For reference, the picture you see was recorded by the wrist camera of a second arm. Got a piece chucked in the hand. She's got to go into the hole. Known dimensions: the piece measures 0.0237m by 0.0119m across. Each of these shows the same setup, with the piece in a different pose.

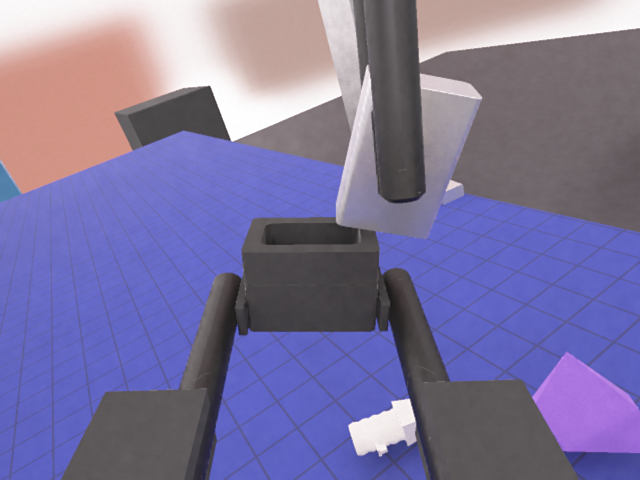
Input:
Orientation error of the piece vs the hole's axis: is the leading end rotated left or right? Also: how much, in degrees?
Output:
left, 11.1°

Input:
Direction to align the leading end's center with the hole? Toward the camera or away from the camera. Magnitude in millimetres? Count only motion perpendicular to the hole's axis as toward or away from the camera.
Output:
toward, 2.0 mm

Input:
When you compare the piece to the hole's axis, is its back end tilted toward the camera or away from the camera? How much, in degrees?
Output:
toward, 9.0°

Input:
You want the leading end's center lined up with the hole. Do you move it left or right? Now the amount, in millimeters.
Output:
left, 18.0 mm
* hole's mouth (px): [311, 233]
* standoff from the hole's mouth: 3.1 mm

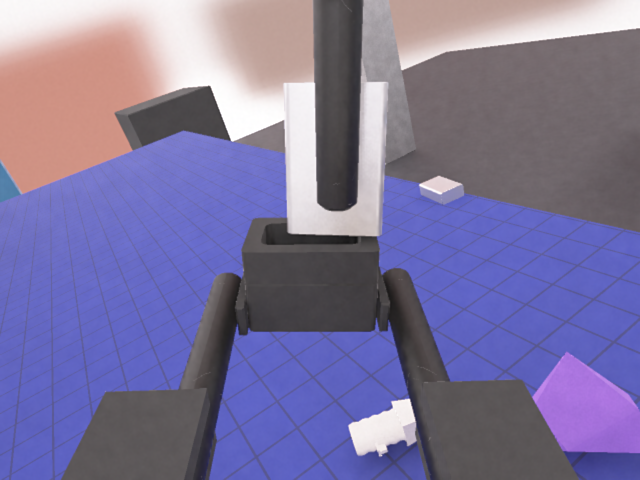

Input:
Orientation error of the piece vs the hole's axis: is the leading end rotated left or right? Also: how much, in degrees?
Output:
left, 0.5°

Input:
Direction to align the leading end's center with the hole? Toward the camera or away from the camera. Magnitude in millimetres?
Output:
toward, 0.5 mm

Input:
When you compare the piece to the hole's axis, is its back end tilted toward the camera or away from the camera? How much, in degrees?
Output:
away, 7.9°

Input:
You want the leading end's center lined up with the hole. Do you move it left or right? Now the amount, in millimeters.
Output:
left, 6.3 mm
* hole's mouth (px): [311, 233]
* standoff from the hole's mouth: 1.0 mm

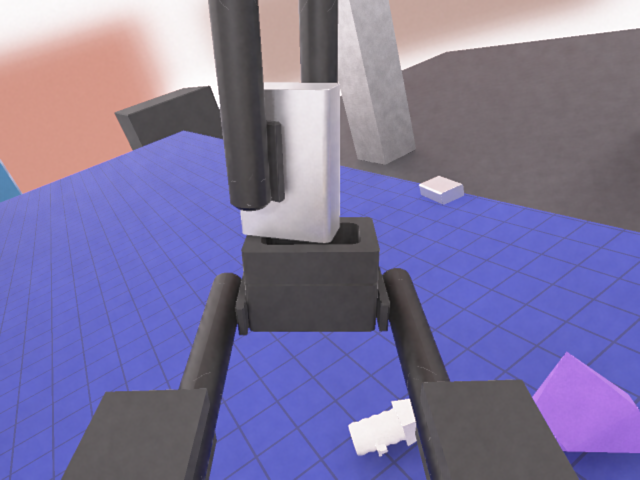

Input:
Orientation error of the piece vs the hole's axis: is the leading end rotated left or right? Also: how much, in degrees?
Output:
right, 0.4°

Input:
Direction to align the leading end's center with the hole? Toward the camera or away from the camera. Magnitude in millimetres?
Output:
toward, 0.9 mm

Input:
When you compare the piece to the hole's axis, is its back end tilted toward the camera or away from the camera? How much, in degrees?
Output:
toward, 0.2°

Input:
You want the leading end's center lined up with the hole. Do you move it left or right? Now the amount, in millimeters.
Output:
right, 5.1 mm
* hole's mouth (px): [311, 233]
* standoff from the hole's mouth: 0.9 mm

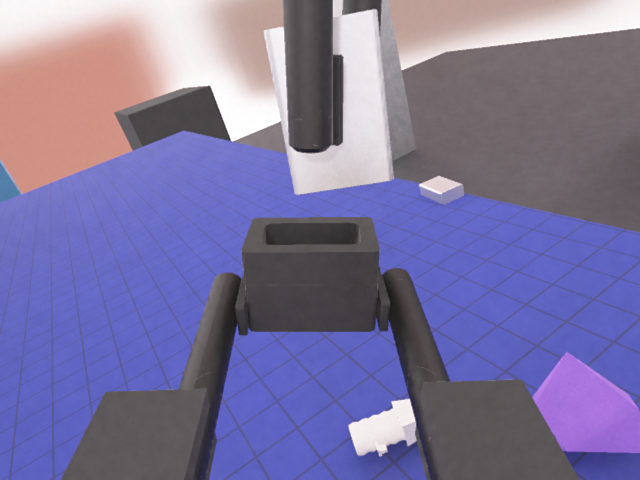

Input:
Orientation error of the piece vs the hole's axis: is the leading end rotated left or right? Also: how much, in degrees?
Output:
right, 8.6°

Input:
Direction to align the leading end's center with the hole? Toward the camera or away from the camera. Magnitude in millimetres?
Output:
away, 0.2 mm

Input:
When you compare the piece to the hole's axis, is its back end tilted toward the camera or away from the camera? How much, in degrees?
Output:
away, 4.0°

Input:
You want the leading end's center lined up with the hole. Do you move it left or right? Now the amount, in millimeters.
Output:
left, 8.2 mm
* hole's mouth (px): [311, 233]
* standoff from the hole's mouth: 13.9 mm

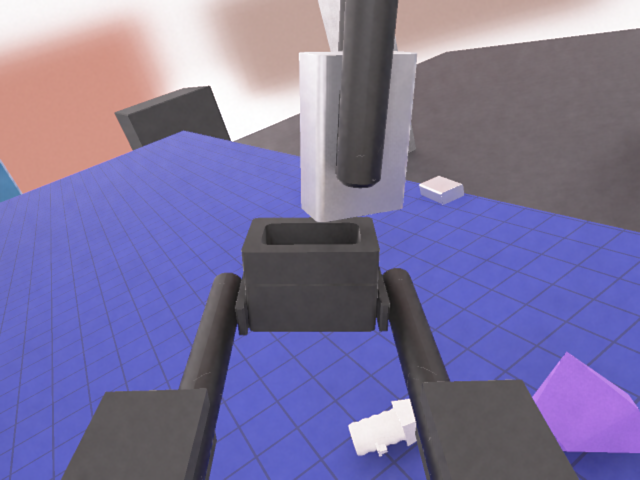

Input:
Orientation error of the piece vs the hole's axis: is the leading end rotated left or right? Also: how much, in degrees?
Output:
left, 1.0°

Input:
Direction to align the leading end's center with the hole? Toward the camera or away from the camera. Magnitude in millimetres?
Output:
away, 1.0 mm

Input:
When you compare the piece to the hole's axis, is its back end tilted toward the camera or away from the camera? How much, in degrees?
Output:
away, 0.3°

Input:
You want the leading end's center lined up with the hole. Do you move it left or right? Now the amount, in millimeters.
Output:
left, 10.4 mm
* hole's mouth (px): [311, 233]
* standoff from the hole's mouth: 7.5 mm
